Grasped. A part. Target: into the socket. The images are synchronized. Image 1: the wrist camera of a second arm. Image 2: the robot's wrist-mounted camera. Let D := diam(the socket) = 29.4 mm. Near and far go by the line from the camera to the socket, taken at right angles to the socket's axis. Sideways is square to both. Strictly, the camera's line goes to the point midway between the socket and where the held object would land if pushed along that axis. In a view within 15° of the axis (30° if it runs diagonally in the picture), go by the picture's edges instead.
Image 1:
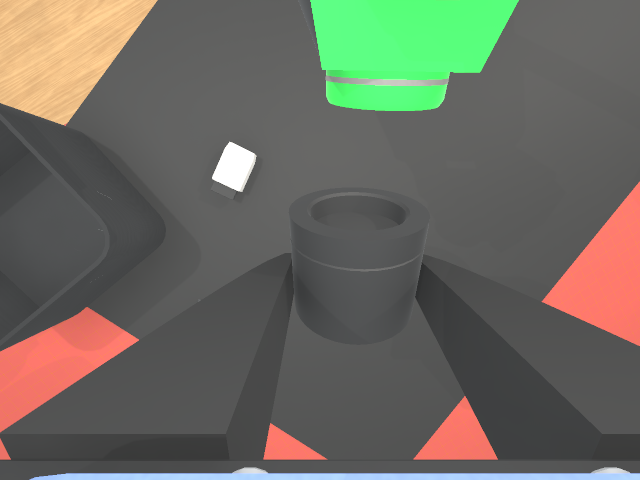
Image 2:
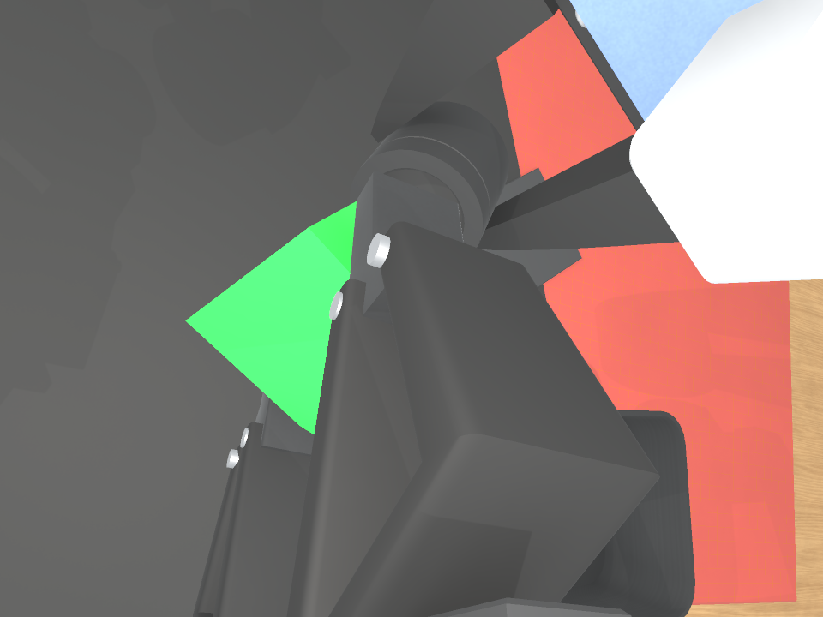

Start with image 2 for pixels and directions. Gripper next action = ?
Tilt the part's back end 5° away from the camera, pivoting on its leading end. Move the part 3.1 mm right and 4.0 mm away from the camera. Then slide it straight in.
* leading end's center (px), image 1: (382, 102)
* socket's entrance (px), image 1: (357, 208)
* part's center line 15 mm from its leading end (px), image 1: (391, 27)
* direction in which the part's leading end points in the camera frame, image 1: [-0.02, 0.84, 0.54]
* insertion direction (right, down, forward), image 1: [0.00, 0.89, 0.47]
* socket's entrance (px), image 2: (414, 215)
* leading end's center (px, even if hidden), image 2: (373, 257)
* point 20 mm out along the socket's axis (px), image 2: (390, 253)
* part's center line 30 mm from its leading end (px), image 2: (328, 329)
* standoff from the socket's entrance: 29.3 mm
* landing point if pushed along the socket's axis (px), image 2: (411, 200)
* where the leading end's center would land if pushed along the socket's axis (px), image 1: (373, 211)
